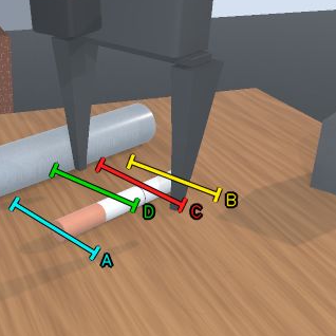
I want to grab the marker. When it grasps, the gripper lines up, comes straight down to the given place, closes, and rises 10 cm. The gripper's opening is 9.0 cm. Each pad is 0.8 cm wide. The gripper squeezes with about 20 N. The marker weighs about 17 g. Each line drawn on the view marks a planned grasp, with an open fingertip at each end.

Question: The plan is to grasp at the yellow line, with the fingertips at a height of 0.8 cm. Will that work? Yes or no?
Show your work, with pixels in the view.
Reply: Open fingertips: [130, 161] and [217, 194]
Way in: clear.
The fingers overlap it by 0.8 cm from their tips.
Width at the pads: 1.5 cm
Once gripped, the pads press on it head-on.
Weight: about 17 g
Center of mass: [126, 200], 6.0 cm horizontally from the middle of where it's gripped
The pads can hold that.
Answer: Yes
